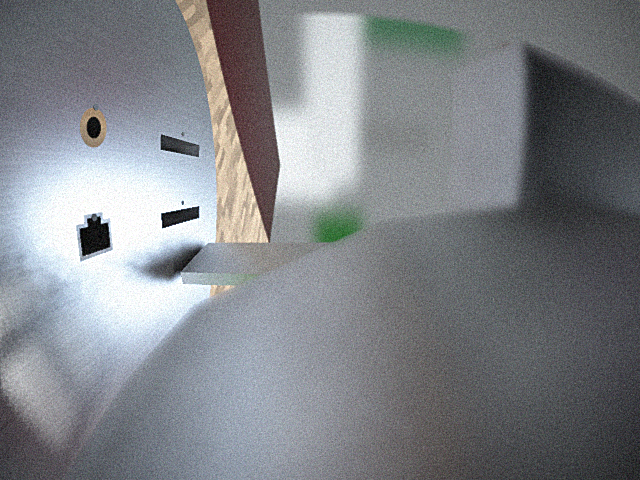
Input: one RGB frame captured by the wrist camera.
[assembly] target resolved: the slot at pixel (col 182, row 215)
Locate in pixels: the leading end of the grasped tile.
[196, 261]
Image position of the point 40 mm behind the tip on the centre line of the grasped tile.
[278, 261]
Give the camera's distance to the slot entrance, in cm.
13.2 cm
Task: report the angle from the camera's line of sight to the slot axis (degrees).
62 degrees
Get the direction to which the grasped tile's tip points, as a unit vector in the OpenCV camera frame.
[-1.00, 0.00, -0.01]
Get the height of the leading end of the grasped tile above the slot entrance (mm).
2.2 mm
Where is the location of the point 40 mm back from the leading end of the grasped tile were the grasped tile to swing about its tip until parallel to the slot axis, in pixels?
[278, 264]
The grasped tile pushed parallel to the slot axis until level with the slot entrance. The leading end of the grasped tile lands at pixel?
[191, 260]
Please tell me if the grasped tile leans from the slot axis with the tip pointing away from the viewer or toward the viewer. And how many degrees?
toward, 2 degrees
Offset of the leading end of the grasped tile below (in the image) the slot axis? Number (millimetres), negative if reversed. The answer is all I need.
20.6
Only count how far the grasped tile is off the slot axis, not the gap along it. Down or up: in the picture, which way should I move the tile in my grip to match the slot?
up
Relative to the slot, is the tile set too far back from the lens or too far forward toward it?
Too far back from the lens, 10.7 mm.
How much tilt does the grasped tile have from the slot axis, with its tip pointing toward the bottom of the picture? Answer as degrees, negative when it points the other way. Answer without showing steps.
1
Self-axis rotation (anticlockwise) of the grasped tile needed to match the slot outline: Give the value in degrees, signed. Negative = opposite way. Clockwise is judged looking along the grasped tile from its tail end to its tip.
-9
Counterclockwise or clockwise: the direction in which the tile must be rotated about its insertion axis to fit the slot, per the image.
clockwise
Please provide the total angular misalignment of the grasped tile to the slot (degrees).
3 degrees
